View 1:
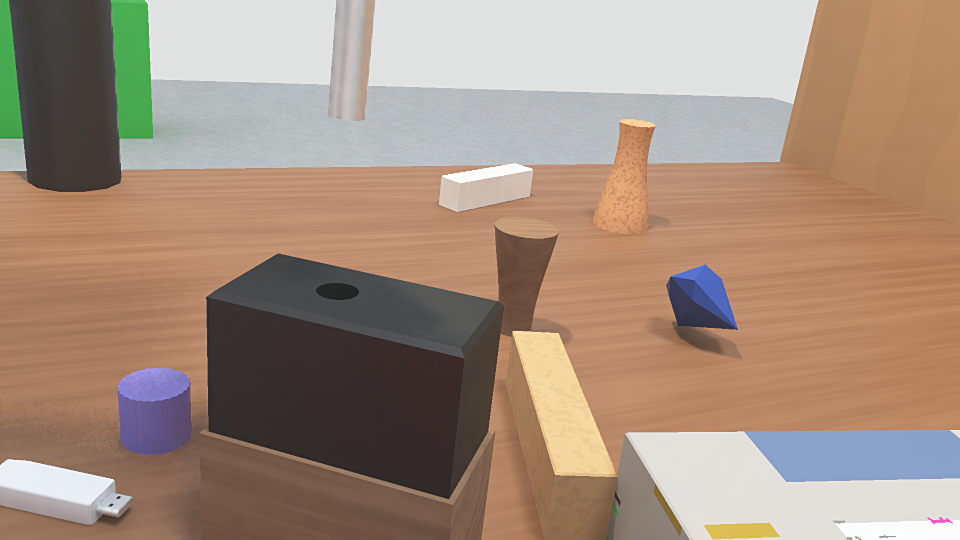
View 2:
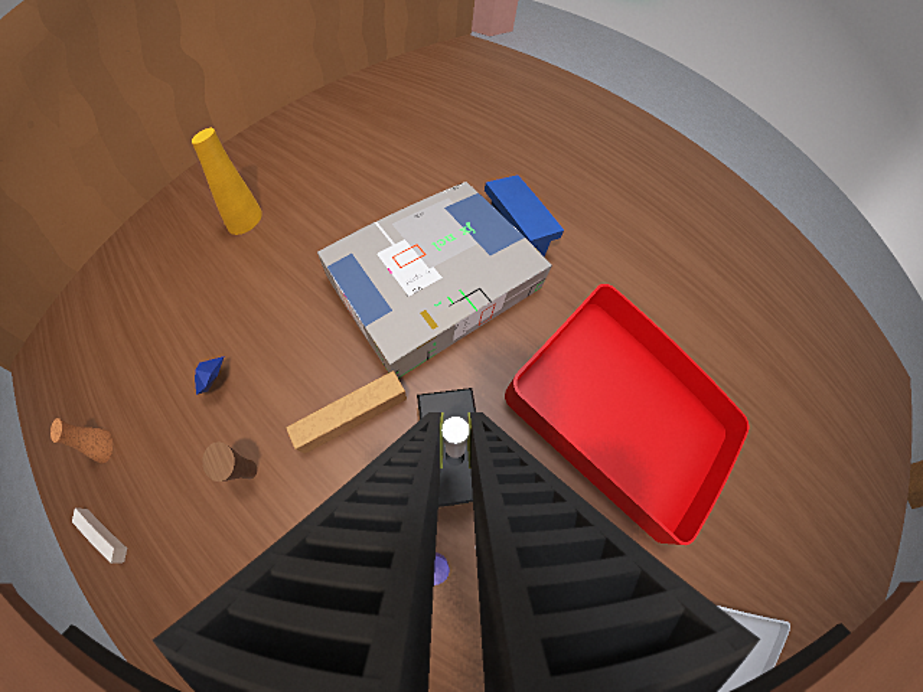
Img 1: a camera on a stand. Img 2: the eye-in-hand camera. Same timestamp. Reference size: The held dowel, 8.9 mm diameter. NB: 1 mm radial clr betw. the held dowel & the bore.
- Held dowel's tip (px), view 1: (346, 117)
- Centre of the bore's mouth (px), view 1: (337, 291)
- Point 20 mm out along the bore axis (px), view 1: (340, 216)
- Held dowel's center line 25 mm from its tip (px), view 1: (355, 8)
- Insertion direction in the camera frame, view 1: [-0.10, 0.92, 0.37]
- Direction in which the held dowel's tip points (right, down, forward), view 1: [-0.13, 0.94, 0.31]
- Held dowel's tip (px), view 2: (455, 448)
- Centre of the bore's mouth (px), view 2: (455, 456)
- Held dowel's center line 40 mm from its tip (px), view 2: (455, 432)
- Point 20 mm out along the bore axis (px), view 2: (457, 452)
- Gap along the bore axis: 44.2 mm
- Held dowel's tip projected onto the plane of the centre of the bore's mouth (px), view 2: (450, 458)
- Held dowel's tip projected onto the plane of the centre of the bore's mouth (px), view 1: (338, 287)
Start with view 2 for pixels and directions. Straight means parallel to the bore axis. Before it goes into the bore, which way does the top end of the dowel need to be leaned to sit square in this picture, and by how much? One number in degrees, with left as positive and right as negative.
-4°
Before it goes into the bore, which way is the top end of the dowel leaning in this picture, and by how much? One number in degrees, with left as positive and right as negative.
4°
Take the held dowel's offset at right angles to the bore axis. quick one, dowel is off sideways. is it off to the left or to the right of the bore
to the left
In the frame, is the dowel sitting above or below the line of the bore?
Below
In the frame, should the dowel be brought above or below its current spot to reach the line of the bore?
Above
